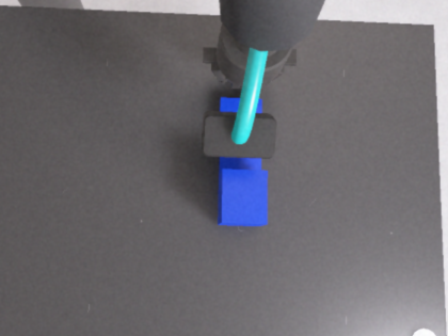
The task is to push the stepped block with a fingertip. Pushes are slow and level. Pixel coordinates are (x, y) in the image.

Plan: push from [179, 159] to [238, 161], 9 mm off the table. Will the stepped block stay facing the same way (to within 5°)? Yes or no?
No

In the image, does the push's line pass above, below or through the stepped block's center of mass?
Above it
